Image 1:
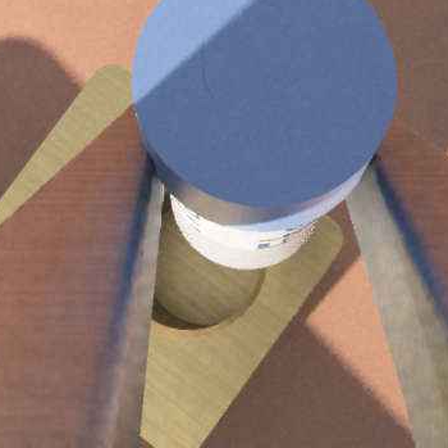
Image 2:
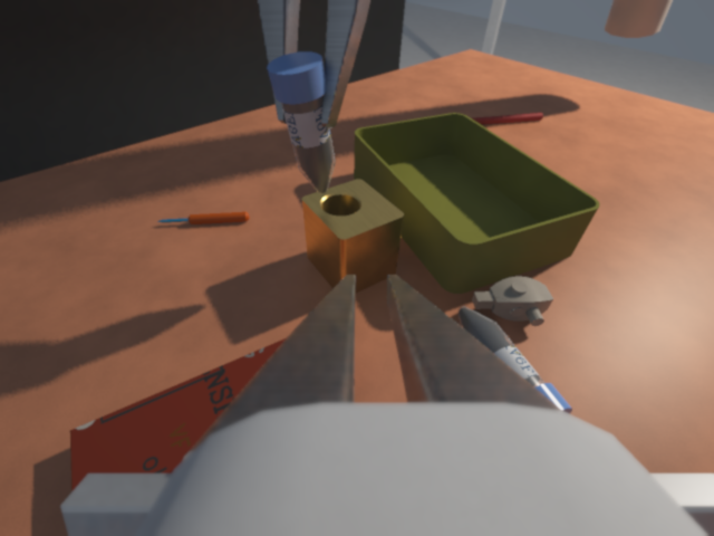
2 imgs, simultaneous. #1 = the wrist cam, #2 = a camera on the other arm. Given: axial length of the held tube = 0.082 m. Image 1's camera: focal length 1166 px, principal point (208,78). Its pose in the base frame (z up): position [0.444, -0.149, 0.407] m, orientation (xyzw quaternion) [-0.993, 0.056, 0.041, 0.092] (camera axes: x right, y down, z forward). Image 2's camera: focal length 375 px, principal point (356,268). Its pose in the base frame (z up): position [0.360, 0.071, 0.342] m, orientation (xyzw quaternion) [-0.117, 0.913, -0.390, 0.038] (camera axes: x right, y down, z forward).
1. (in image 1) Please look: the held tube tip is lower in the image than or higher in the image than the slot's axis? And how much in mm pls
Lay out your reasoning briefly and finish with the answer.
Leading end at (242,218), slot at (188,255)
Gap along the axis ≈ 10.8 mm
Pushed straight in, it lands at (246,222)
Its miss has a component of 32.7 px toward the top of the picture
Scale that way ≈ 5.53 px/mm
Offset = 32.7 / 5.53 = 5.9 mm
=> Higher, 5.9 mm
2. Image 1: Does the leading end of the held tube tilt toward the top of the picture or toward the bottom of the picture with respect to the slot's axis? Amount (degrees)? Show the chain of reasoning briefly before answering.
Leading end at (242,218)
50 mm back along its center line: (253,148)
If it were straight, that would be at (218,195)
The difference has a component of 47.7 px toward the top of the picture
At about 7.56 px/mm, that's 47.7 / 7.56 = 6.3 mm
Its back end leans asin(6.3 / 50) = 7° that way, so its leading end points toward the bottom of the picture
=> Down, 7 degrees
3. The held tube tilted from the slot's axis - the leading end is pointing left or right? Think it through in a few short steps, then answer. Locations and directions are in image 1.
Leading end at (242,218)
50 mm back along its center line: (253,148)
If it were straight, that would be at (218,195)
The difference has a component of 34.7 px right
At about 7.53 px/mm, that's 34.7 / 7.53 = 4.6 mm
Its back end leans asin(4.6 / 50) = 5° that way, so its leading end points left
=> Left
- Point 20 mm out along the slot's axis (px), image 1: (175,251)
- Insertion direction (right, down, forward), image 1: [0.09, 0.18, 0.98]
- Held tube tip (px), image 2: (322,191)
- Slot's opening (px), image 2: (340,203)
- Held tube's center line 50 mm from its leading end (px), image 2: (307,121)
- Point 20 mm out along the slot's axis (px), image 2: (340,178)
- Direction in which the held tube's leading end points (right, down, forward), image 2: [0.11, 0.65, 0.75]
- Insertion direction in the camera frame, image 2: [-0.02, 0.72, 0.69]
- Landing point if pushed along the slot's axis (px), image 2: (323,205)
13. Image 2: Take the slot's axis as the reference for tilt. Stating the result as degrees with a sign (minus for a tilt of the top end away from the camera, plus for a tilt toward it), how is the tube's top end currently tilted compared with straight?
+5°
